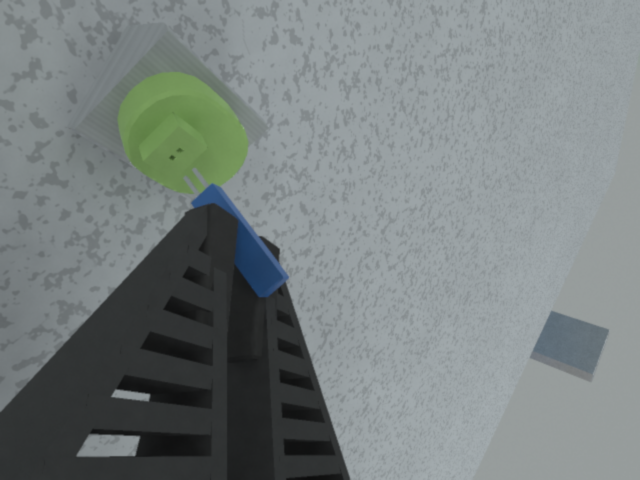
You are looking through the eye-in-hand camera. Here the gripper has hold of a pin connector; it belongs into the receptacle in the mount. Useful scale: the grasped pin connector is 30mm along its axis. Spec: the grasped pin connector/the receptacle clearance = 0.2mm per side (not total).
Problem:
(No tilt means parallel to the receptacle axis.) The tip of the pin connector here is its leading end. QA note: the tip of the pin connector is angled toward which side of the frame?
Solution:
Left
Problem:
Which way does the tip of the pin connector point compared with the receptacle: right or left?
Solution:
Left
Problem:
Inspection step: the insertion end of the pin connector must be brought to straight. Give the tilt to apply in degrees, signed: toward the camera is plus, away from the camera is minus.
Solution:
-20°
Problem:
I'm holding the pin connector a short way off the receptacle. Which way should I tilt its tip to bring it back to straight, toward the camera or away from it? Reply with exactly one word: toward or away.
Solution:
away
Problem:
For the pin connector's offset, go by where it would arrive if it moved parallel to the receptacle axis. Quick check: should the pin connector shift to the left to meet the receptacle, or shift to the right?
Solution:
It should shift to the left.
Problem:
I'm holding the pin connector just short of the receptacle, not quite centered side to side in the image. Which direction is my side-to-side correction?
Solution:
Leftward.
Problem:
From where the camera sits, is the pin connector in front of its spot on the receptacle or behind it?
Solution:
in front
